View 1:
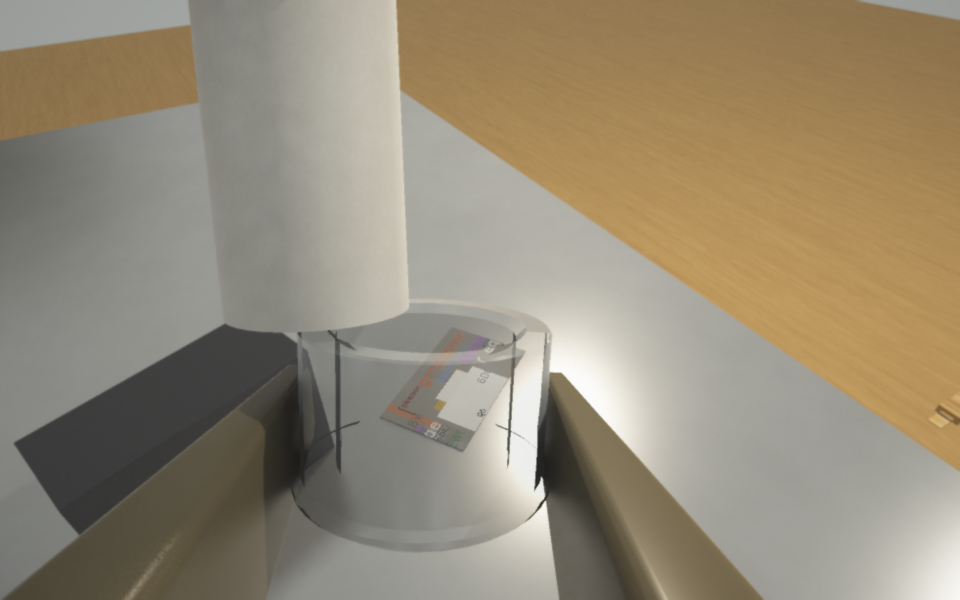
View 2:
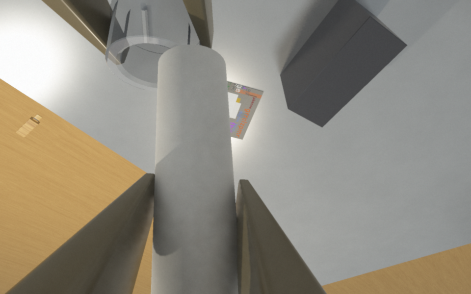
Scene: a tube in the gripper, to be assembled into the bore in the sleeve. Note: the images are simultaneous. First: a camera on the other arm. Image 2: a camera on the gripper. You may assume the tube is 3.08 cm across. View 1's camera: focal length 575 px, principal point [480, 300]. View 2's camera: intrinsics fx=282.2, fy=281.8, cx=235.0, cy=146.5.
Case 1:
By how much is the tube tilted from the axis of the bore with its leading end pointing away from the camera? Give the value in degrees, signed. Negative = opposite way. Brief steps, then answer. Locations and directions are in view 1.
Leading end at [319, 309]
30 mm back along its center line: [306, 129]
If it were straight, that would be at [317, 129]
The difference has a component of 0.3 px farther from the camera
At about 0.81 px/mm, that's 0.3 / 0.81 = 0.4 mm
Its rear end leans asin(0.4 / 30) = 1° that way, so its leading end points closer to the camera
=> -1

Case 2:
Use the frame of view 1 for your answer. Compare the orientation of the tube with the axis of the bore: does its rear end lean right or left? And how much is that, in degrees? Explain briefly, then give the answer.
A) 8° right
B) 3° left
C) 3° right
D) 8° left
Leading end at [319, 309]
30 mm back along its center line: [306, 129]
If it were straight, that would be at [317, 129]
The difference has a component of 11.4 px left
At about 6.4 px/mm, that's 11.4 / 6.4 = 1.8 mm
Its rear end leans asin(1.8 / 30) = 3° that way, so its leading end points right
=> B
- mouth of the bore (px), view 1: [427, 323]
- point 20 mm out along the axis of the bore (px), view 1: [430, 207]
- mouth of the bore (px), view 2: [154, 68]
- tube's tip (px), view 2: [192, 67]
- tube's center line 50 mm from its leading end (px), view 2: [194, 172]
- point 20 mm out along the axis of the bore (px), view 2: [151, 106]
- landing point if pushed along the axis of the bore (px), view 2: [192, 64]
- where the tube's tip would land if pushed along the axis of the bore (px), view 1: [319, 319]

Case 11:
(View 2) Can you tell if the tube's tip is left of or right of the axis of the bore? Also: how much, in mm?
right, 17.0 mm

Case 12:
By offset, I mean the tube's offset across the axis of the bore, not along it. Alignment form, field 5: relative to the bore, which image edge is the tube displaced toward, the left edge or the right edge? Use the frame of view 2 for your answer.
Right edge
